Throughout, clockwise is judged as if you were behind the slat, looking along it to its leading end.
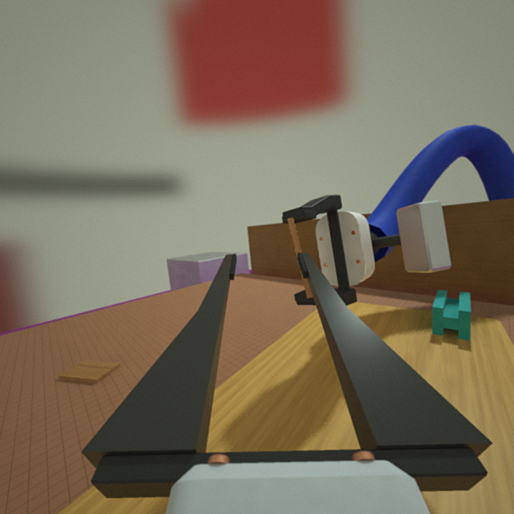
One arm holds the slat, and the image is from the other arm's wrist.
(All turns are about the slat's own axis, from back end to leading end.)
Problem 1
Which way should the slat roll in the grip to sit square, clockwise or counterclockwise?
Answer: counterclockwise
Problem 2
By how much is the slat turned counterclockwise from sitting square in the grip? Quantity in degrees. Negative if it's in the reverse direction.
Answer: -5
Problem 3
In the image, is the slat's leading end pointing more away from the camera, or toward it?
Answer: toward
